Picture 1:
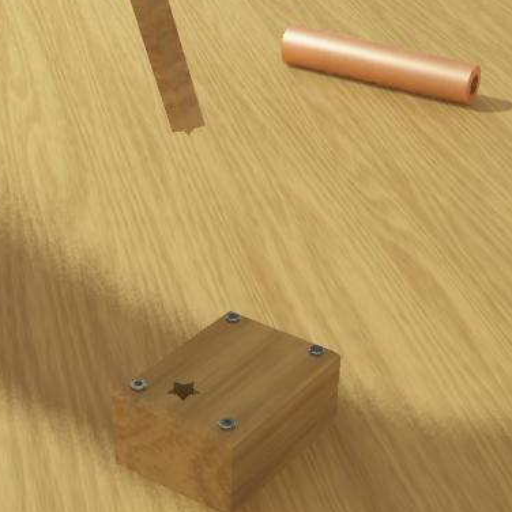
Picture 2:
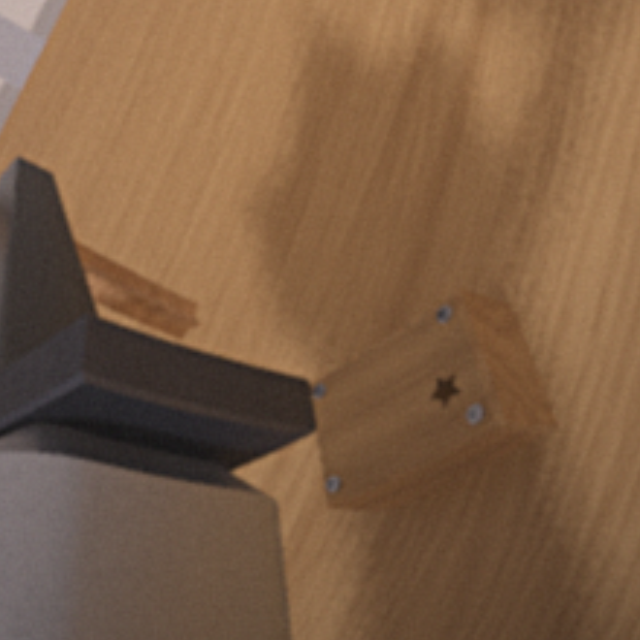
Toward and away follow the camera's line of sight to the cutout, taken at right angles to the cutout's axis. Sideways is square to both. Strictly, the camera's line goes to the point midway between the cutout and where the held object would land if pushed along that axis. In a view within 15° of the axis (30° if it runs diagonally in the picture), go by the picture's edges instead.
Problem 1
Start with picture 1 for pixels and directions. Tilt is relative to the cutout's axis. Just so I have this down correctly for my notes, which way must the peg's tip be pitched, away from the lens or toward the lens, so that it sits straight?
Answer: Toward

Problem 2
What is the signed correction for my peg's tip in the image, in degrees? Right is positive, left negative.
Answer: -14.7°

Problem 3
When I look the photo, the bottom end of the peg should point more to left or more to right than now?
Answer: left

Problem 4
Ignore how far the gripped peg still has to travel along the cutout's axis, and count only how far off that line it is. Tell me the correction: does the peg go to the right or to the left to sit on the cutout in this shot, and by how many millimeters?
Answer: To the left, 2.3 millimeters
